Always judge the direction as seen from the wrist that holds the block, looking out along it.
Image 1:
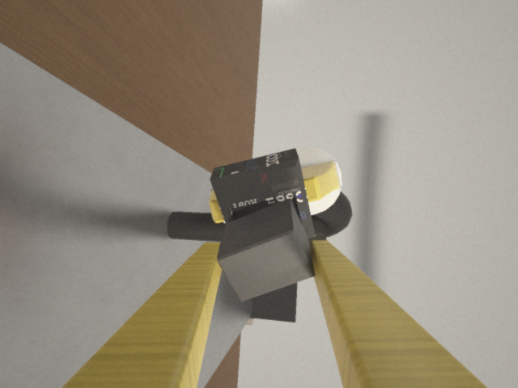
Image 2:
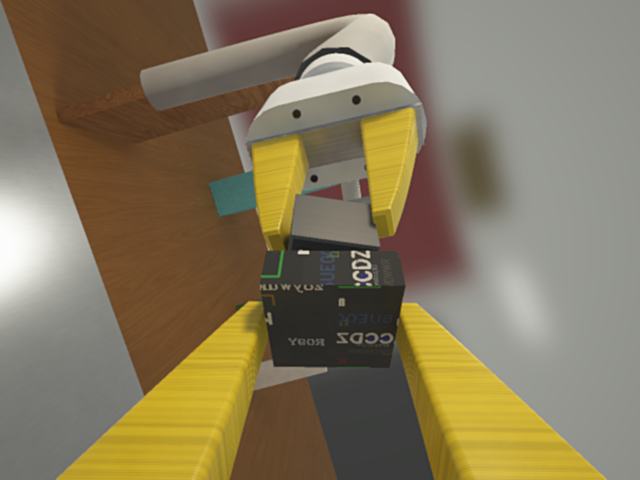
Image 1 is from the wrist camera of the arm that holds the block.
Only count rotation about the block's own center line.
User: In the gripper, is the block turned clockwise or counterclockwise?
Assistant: Counterclockwise
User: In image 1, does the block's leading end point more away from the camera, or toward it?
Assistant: Away
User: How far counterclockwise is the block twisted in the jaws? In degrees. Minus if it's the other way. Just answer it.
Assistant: 23
